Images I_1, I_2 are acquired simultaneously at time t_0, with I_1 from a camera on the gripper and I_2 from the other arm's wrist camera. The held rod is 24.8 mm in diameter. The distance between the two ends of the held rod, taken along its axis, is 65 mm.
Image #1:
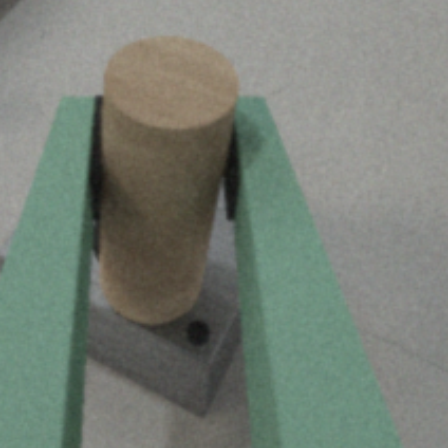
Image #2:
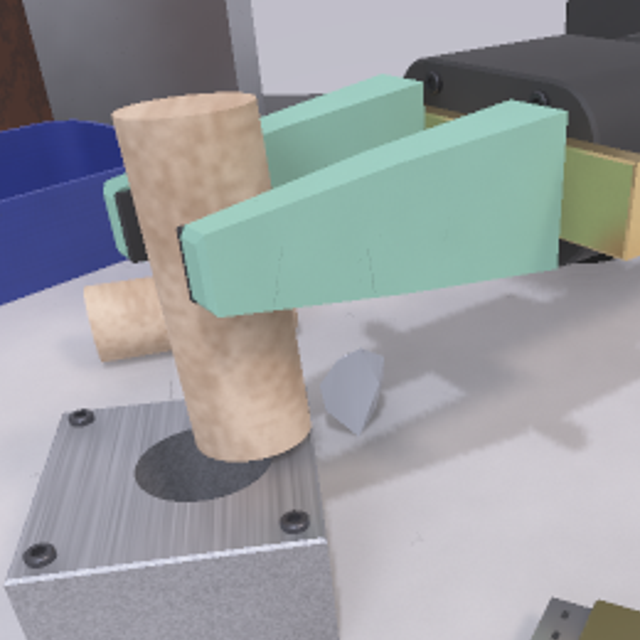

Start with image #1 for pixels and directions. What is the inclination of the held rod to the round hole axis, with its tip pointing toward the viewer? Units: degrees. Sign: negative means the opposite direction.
+0.6
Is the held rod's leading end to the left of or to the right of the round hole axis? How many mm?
right, 0.9 mm
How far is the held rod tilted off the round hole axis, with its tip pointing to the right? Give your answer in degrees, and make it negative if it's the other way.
-3.4
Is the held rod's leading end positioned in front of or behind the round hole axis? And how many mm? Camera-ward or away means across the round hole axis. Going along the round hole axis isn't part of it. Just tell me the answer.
in front, 12.6 mm
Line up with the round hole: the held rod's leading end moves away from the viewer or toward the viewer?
away
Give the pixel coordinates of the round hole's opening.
(146, 236)
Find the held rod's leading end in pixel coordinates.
(150, 276)
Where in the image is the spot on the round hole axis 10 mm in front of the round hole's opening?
(146, 213)
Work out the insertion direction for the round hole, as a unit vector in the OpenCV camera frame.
[0.00, 0.73, 0.69]
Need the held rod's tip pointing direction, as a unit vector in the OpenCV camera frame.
[-0.06, 0.73, 0.68]
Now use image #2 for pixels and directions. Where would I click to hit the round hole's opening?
(204, 461)
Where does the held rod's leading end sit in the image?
(253, 431)
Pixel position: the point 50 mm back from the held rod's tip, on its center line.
(203, 194)
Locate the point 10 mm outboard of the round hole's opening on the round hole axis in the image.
(195, 420)
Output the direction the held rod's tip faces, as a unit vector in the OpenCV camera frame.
[0.08, 0.83, 0.55]
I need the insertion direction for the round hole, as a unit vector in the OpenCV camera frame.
[0.03, 0.81, 0.58]
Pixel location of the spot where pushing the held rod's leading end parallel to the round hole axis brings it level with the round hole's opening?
(255, 438)
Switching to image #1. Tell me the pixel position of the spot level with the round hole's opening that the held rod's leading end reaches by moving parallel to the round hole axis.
(150, 280)
